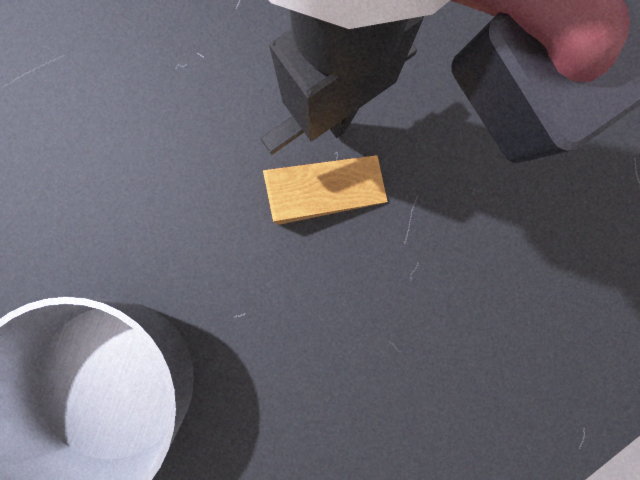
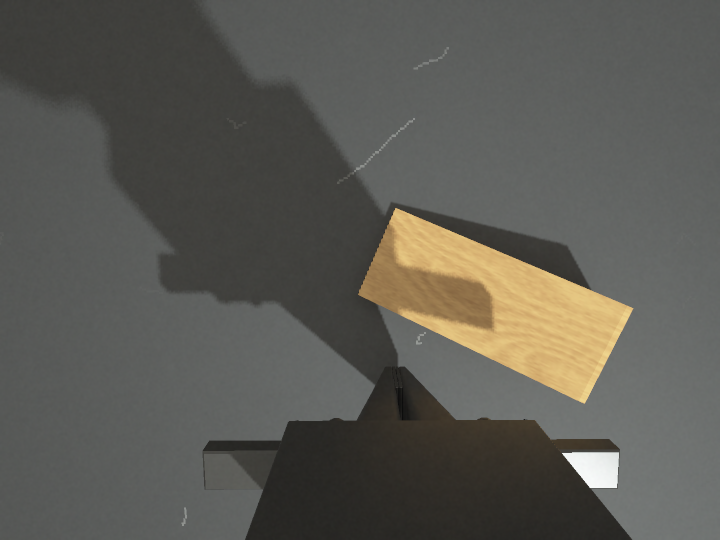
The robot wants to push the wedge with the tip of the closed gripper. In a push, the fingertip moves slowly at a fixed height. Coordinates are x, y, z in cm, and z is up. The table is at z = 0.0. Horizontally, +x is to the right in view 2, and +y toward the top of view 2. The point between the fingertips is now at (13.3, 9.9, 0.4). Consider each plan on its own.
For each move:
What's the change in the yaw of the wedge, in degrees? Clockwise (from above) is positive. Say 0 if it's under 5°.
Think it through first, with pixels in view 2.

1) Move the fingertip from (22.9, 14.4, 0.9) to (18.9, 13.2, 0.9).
Center of mass: (508, 309)
Path: (690, 255) to (564, 291)
Looking along the push, its line passes 0.1 cm right of the center of mass.
The fingertip meets that side 50° from head-on, so it slides along it, and the force ends up left of the center of mass.
That turns it clockwise.
Answer: 14

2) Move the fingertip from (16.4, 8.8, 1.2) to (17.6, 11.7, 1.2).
Center of mass: (508, 309)
Path: (487, 422) to (527, 338)
Looking along the push, its line passes 0.9 cm right of the center of mass.
Pushing on the right turns it counterclockwise.
Answer: -20

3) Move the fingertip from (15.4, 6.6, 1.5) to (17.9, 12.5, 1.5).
Center of mass: (508, 309)
Path: (456, 490) to (541, 317)
Looking along the push, its line passes 0.8 cm right of the center of mass.
Pushing on the right turns it counterclockwise.
Answer: -29

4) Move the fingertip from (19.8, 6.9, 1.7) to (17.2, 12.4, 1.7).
Center of mass: (508, 309)
Path: (592, 484) to (519, 321)
The line of the push goes through the center of mass.
The fingertip meets that side 49° from head-on, so it slides along it, and the force ends up right of the center of mass.
That turns it counterclockwise.
Answer: -25

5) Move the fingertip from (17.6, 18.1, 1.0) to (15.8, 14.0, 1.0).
Center of mass: (508, 309)
Path: (533, 137) to (473, 268)
Looking along the push, its line passes 1.7 cm right of the center of mass.
Pushing on the right turns it counterclockwise.
Answer: -21

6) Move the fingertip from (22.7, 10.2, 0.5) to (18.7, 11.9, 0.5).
Center of mass: (508, 309)
Path: (666, 376) to (553, 328)
The line of the push goes through the center of mass.
That leaves almost no lever to turn it.
Answer: 0
